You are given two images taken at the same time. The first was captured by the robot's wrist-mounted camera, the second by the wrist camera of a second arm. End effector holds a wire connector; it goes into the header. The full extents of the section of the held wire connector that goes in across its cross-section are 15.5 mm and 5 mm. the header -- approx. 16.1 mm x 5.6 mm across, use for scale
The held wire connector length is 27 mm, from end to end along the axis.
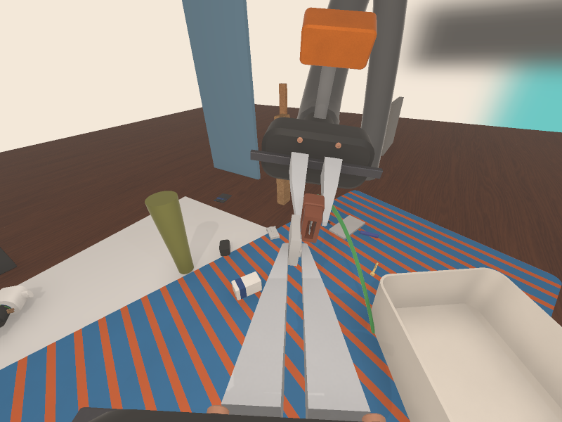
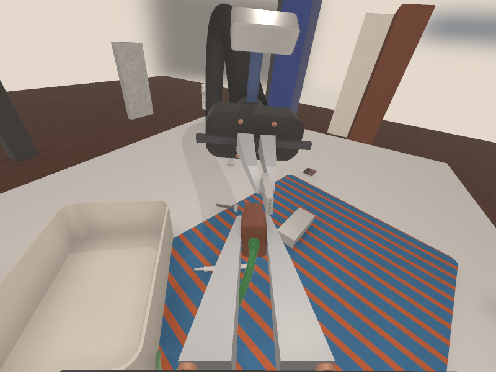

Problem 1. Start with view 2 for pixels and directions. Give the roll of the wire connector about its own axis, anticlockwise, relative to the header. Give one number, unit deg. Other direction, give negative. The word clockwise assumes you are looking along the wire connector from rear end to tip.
0

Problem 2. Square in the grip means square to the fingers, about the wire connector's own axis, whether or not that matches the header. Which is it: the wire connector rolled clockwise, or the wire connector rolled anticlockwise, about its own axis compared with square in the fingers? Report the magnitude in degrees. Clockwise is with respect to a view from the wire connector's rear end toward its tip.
Clockwise, 8°

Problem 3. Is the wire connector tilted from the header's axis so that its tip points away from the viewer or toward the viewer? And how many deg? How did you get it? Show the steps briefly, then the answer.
Tip at (269, 206)
20 mm back along its center line: (265, 187)
If it were straight, that would be at (267, 191)
The difference has a component of 3.6 px toward the viewer
At about 1.14 px/mm, that's 3.6 / 1.14 = 3.2 mm
Its rear end leans asin(3.2 / 20) = 9° that way, so its tip points away from the viewer
So: Away, 9°

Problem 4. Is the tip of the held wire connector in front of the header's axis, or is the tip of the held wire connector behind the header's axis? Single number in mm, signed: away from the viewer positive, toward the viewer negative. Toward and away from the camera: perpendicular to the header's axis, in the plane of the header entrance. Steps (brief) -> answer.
View 2: tip at (269, 206), header at (253, 216)
View 1: tip at (294, 225), header at (310, 230)
Let g be the gap along the axis, d the offset away from view 2's camera, and s the offset to the right in view 2
s ≈ 11.3 mm
In view 2 it looks 6.2 mm out along the axis: 0.62 g - 0.78 d + 0.05 s = 6.2
In view 1 it looks -2.5 mm out along the axis: 0.68 g + 0.72 d - 0.13 s = -2.5
Solving: g = 3.3 mm, d = -4.6 mm
So: -4.6

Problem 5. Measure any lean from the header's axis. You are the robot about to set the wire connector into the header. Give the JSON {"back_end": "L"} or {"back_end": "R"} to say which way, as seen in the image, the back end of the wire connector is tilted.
{"back_end": "L"}

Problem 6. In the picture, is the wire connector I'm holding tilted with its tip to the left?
No

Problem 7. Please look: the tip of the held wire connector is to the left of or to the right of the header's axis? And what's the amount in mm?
Right, 11.3 mm

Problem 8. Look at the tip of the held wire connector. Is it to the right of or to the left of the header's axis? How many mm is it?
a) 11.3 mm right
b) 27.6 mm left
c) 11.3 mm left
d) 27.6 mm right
a
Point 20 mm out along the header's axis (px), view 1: (308, 253)
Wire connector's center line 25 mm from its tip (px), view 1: (294, 250)
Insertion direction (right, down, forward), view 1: [0.14, -0.62, 0.77]
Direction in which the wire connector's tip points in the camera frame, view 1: [0.05, -0.50, 0.86]
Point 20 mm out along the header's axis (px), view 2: (253, 199)
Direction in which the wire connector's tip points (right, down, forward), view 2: [0.06, 0.62, -0.78]
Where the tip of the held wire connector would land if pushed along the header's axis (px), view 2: (270, 209)
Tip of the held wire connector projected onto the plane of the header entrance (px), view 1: (294, 221)
